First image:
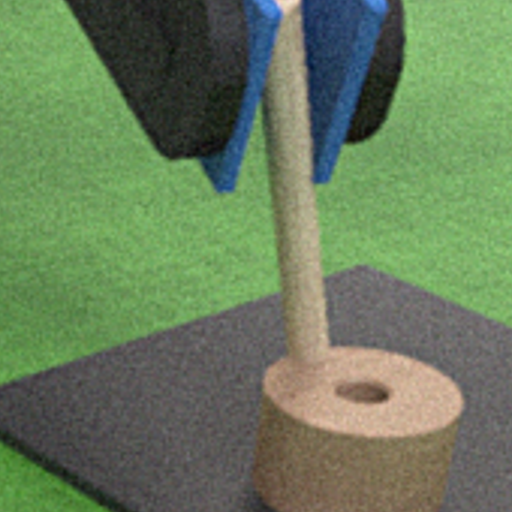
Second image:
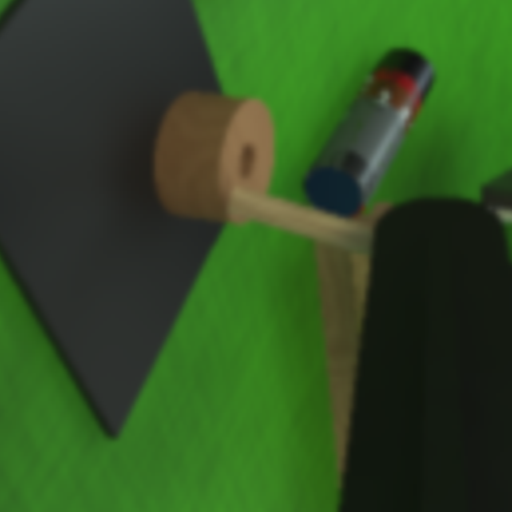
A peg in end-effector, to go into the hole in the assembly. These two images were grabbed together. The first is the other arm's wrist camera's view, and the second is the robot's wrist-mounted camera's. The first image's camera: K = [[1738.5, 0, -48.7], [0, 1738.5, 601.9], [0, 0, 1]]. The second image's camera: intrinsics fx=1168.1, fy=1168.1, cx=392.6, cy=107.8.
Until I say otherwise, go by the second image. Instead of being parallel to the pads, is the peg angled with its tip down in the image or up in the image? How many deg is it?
up, 18 degrees
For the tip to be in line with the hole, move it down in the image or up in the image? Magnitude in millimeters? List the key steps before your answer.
Tip at (231, 198), hole at (248, 161)
Gap along the axis ≈ 0.9 mm
Pushed straight in, it lands at (226, 198)
Its miss has a component of 39.3 px down in the image
Scale that way ≈ 6.46 px/mm
Offset = 39.3 / 6.46 = 6.1 mm
So: up, 6.1 mm
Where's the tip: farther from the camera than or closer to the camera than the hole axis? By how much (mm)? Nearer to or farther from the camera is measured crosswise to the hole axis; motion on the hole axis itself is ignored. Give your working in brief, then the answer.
The second image: tip at (231, 198), hole at (248, 161)
The first image: tip at (307, 349), hole at (362, 390)
Let g be the gap along the axis, d the offset away from the second image's camera, and s the offset downward in the second image
s ≈ 6.1 mm
In the second image it looks -1.7 mm out along the axis: 0.91 g + 0.41 d - 0.01 s = -1.7
In the first image it looks 3.5 mm out along the axis: 0.9 g - 0.44 d - 0.01 s = 3.5
Solving: g = 1.0 mm, d = -6.1 mm
So: closer, 6.1 mm
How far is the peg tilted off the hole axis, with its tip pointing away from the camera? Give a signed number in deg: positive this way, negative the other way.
-19
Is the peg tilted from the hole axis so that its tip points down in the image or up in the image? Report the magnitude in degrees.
up, 10 degrees
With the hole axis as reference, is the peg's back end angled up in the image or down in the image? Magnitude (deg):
down, 10 degrees
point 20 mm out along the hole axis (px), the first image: (393, 202)
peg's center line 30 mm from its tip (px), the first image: (284, 112)
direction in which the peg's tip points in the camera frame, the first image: [0.22, 0.62, 0.75]
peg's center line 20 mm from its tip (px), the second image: (357, 237)
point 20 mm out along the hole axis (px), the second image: (367, 176)
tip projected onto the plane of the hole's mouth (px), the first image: (306, 357)
